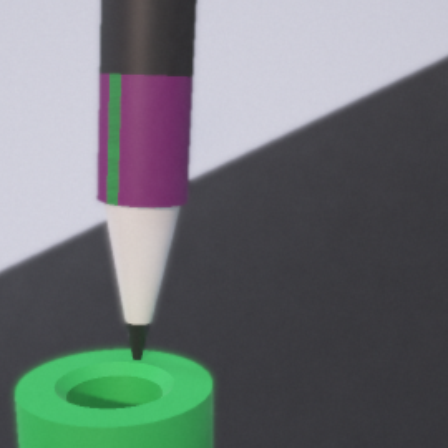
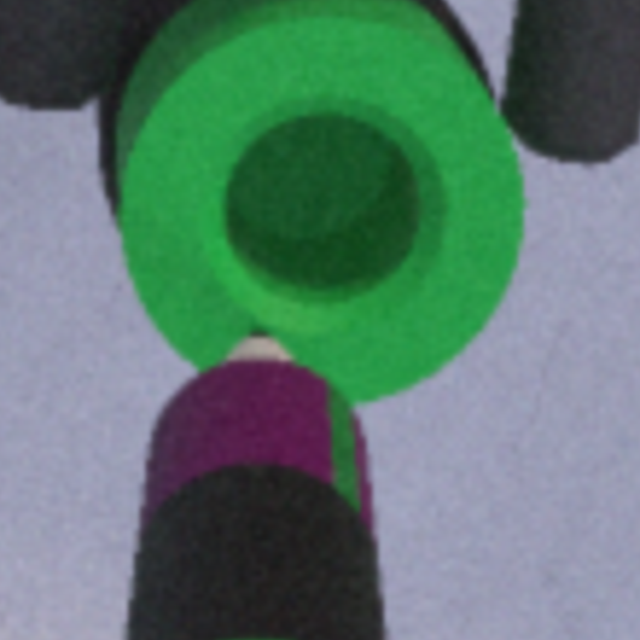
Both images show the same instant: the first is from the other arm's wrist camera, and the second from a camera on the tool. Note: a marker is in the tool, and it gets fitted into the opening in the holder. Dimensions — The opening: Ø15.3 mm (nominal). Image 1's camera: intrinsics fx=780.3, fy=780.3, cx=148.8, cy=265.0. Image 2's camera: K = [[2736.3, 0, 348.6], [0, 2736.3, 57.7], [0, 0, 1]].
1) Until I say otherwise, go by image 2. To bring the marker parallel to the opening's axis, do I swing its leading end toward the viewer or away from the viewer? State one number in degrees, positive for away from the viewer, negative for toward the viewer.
-1
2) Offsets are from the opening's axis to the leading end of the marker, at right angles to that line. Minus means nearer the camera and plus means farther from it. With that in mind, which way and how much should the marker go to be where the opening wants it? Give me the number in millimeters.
-7.9 mm
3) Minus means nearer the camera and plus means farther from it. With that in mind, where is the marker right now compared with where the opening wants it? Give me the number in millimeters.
+7.9 mm
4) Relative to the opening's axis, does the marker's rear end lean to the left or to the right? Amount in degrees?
Left, 4°
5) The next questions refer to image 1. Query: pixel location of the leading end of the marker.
[137, 358]
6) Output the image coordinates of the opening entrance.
[114, 383]
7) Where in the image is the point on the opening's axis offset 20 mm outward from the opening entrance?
[108, 260]
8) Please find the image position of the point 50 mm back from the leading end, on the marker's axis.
[147, 53]
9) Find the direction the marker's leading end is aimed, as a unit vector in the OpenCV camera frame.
[-0.03, 0.97, 0.23]
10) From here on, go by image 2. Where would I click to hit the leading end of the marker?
[259, 336]
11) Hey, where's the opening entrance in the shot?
[324, 216]
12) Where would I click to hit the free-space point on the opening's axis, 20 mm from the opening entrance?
[349, 292]
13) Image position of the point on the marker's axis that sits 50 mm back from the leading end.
[256, 600]
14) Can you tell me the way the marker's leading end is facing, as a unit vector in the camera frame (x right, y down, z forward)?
[-0.03, -0.21, 0.98]
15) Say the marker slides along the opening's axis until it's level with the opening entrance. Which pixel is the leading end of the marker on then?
[259, 336]
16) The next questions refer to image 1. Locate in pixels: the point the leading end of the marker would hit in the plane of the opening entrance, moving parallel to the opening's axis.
[137, 359]
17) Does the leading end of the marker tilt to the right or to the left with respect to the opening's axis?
Left
